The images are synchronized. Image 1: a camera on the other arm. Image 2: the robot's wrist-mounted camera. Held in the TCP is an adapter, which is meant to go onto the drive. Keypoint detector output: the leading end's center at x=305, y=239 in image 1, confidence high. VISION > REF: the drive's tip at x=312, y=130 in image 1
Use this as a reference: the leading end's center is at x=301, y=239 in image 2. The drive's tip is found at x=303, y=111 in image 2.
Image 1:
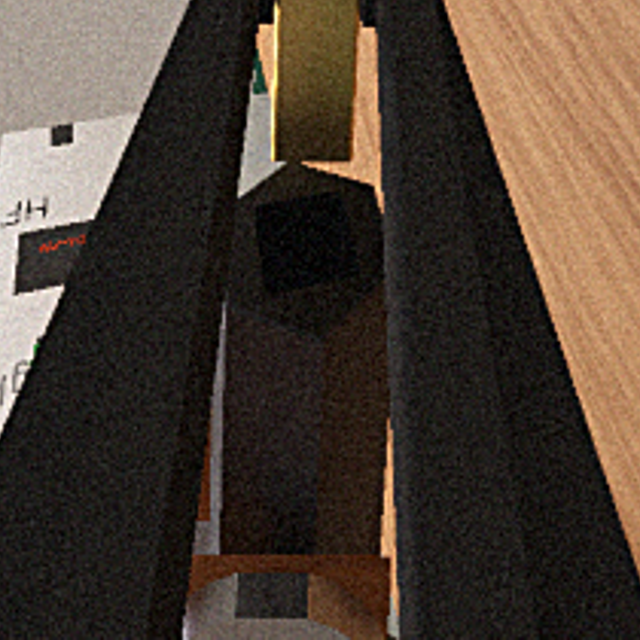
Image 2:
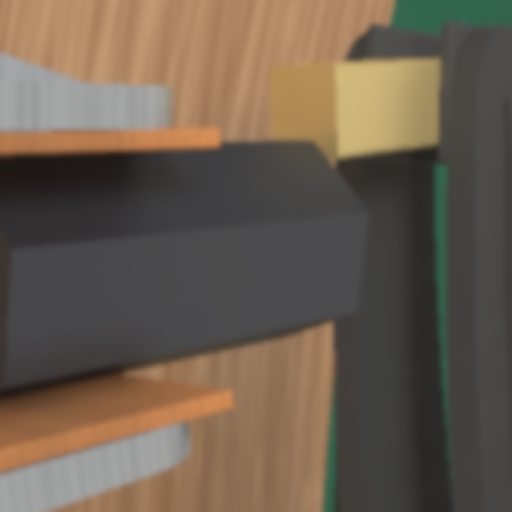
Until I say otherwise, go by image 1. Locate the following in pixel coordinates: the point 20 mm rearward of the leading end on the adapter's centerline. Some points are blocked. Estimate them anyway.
x=298, y=394
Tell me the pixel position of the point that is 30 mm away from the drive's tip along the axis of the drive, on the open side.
x=303, y=352
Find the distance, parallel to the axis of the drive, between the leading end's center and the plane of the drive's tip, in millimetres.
1.9 mm
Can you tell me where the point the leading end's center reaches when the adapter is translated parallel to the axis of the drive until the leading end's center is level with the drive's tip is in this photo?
x=305, y=223
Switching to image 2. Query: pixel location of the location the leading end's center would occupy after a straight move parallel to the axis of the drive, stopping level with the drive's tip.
x=312, y=236
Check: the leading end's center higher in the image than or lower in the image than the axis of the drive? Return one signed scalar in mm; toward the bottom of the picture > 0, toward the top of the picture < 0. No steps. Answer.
12.6
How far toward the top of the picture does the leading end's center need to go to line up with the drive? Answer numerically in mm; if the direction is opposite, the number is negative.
12.6
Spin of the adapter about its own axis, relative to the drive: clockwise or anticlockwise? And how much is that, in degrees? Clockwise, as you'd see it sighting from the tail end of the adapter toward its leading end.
13° clockwise
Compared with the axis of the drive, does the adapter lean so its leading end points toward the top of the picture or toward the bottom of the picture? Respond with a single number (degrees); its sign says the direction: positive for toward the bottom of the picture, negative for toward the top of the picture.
3
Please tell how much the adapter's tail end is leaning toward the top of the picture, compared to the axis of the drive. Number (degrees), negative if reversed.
3
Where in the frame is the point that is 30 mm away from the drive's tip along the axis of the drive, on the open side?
x=94, y=131
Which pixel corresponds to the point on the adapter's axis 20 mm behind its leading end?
x=168, y=255
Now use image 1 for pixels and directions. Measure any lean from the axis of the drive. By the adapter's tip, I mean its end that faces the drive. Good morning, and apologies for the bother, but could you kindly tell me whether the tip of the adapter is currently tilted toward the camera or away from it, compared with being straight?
Toward
